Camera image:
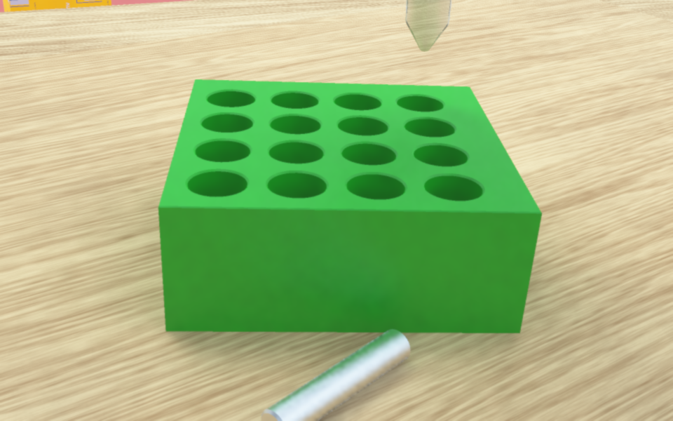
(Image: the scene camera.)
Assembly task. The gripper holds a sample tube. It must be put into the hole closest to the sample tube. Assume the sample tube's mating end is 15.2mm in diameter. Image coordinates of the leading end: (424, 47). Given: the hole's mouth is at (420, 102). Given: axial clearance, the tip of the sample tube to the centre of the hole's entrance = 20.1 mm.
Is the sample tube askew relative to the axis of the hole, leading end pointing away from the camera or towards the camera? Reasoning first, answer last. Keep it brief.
If it were straight, the sample tube would be seen about 73° from end-on
It's seen about 45° from end-on
Its top leans 73 - 45 = 28° towards the camera, so its leading end points away from the camera
Answer: away
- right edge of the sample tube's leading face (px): (429, 48)
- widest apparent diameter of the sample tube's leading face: 11 px
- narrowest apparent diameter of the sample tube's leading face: 8 px
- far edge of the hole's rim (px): (421, 94)
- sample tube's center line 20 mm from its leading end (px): (428, 5)
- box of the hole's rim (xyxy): [396, 94, 443, 111]
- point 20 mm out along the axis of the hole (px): (425, 49)
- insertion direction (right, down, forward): [-0.05, 0.88, 0.47]
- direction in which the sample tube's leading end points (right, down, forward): [0.02, 0.56, 0.83]
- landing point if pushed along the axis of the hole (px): (419, 100)
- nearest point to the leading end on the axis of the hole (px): (425, 49)
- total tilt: 28°
